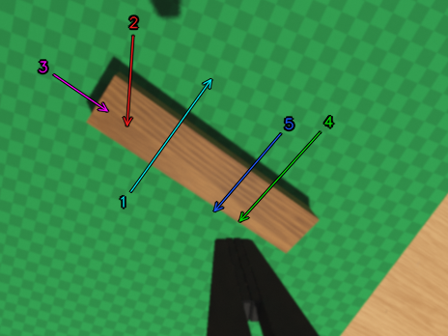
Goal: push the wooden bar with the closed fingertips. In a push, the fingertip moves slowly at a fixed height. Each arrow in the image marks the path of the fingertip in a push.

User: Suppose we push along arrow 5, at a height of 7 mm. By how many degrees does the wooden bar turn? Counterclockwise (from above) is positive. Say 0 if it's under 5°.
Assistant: -30
